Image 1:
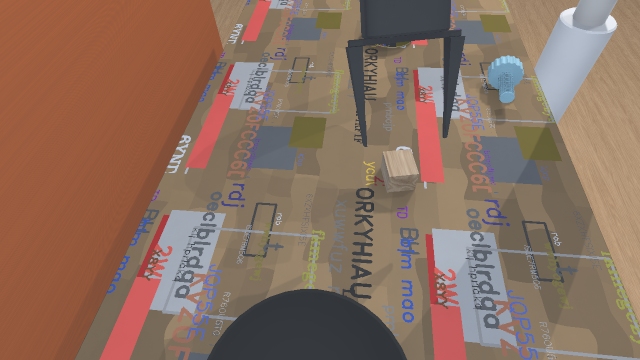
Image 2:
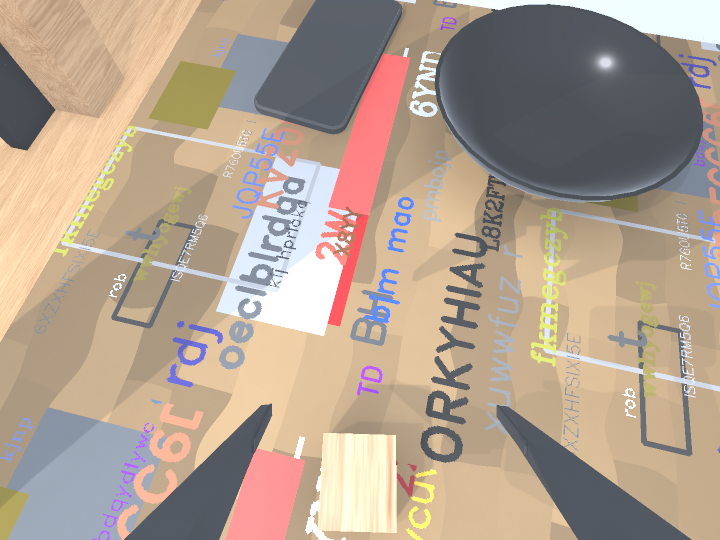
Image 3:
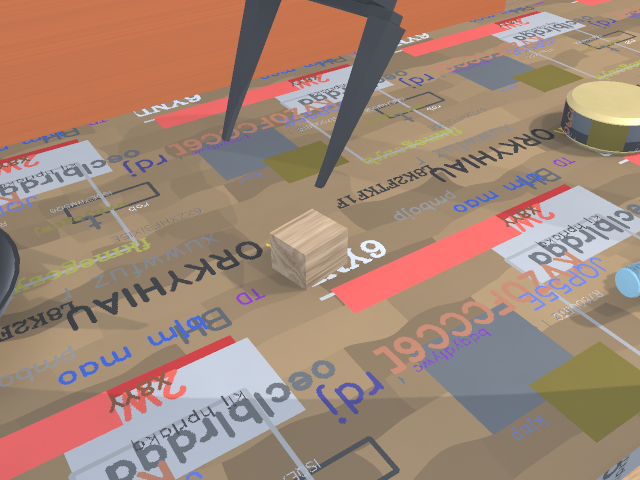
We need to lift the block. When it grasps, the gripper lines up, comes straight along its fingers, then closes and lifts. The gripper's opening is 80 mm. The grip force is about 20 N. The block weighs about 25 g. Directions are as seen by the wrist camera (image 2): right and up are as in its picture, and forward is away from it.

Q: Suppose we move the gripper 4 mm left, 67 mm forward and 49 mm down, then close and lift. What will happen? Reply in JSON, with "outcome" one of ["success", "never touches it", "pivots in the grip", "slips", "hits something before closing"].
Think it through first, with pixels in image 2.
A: Open fingertips: (291, 464) and (448, 465)
Their height above the table: 9 mm
Way in: clear.
The fingers overlap it by 26 mm from their tips.
Width at the pads: 34 mm
Once gripped, the pads press on it head-on.
Weight: about 25 g
Center of mass: (358, 480)
The pads can hold that.
Answer: {"outcome": "success"}
